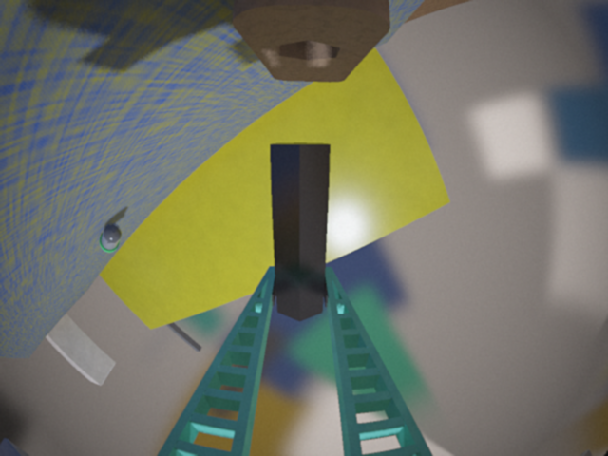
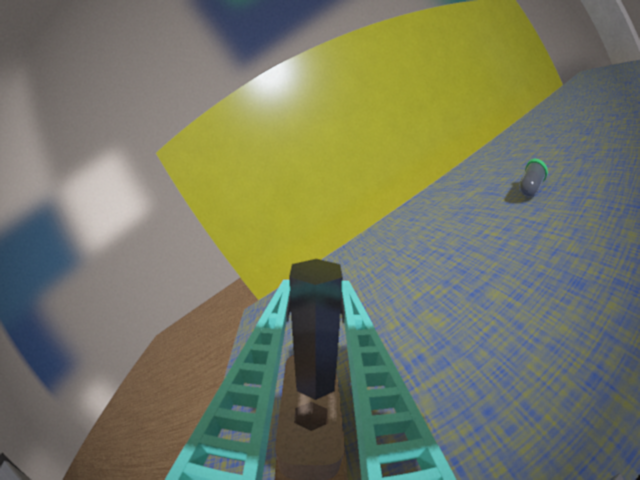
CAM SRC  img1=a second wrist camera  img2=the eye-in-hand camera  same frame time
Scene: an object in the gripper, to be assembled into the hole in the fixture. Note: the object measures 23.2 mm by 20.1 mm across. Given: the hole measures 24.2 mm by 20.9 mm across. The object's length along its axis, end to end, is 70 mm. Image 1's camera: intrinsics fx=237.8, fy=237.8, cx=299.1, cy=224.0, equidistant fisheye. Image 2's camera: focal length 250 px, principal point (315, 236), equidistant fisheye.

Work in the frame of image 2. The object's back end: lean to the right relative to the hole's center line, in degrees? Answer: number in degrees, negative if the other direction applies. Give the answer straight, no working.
-1
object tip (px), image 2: (315, 383)
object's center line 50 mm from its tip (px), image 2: (315, 312)
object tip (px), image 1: (300, 143)
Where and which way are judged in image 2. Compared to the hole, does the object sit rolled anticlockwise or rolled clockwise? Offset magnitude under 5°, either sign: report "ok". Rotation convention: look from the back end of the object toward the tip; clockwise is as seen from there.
ok
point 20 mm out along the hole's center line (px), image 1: (306, 105)
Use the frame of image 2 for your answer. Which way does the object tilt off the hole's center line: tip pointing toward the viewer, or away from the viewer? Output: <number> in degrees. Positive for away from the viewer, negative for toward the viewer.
3
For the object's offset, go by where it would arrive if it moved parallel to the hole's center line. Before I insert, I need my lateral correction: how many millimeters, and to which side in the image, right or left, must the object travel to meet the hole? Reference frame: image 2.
1.8 mm, left
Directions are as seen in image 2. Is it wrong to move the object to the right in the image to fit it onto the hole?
Yes
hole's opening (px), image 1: (307, 51)
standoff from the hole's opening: 33.7 mm
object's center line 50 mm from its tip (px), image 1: (300, 267)
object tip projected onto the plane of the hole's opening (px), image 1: (302, 51)
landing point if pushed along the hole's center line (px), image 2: (314, 415)
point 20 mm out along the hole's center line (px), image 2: (311, 398)
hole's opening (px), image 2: (311, 415)
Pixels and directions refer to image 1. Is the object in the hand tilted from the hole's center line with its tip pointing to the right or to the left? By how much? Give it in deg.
left, 1°
